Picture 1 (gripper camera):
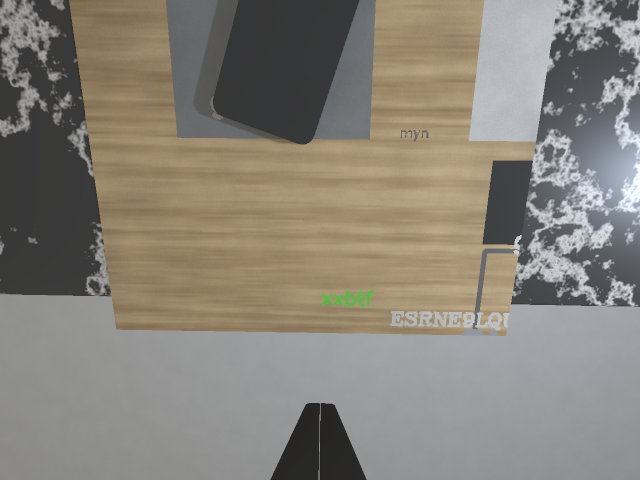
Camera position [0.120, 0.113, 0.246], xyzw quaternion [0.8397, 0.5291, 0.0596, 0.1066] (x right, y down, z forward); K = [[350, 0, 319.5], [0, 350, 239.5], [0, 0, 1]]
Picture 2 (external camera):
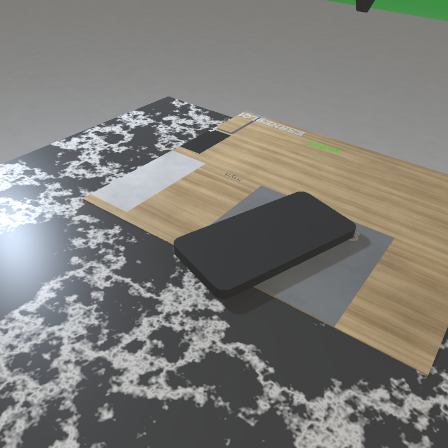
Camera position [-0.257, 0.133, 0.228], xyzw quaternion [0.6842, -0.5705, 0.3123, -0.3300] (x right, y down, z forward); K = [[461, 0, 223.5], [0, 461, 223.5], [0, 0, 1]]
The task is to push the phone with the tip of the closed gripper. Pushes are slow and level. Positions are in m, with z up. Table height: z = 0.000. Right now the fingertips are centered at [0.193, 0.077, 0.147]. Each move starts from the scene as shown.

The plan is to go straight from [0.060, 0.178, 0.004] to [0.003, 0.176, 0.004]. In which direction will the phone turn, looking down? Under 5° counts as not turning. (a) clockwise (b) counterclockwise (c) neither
b

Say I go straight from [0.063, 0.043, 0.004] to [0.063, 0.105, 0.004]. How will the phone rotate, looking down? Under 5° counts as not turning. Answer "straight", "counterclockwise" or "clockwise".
counterclockwise

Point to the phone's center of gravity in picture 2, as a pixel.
[268, 237]

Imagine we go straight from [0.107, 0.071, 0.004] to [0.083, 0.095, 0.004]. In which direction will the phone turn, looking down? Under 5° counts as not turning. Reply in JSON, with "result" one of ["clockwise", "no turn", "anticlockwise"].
{"result": "no turn"}

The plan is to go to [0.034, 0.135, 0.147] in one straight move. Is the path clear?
Yes.

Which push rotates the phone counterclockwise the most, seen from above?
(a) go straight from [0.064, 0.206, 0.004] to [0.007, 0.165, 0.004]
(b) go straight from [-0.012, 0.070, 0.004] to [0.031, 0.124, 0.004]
(a)

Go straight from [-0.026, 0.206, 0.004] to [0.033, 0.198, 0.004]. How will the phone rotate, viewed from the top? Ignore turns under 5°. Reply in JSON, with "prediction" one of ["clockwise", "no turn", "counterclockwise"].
{"prediction": "clockwise"}

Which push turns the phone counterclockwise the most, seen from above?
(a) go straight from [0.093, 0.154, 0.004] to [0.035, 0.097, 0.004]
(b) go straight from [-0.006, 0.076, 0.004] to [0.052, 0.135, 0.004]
(b)

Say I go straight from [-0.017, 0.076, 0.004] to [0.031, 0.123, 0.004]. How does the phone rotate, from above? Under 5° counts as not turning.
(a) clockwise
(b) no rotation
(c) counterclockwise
b
